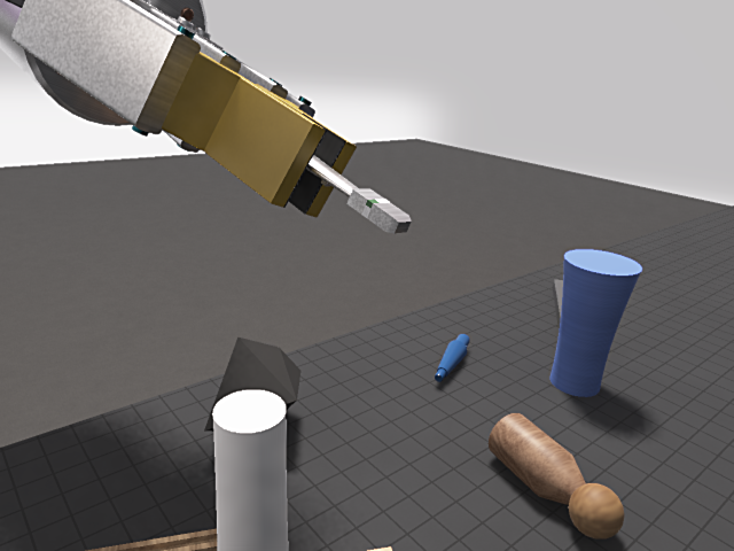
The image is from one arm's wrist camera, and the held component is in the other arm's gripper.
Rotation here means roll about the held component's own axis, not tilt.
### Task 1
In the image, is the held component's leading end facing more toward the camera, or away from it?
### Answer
toward
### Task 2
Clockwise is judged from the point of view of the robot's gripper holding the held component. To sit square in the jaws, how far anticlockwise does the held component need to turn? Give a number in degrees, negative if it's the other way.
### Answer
15
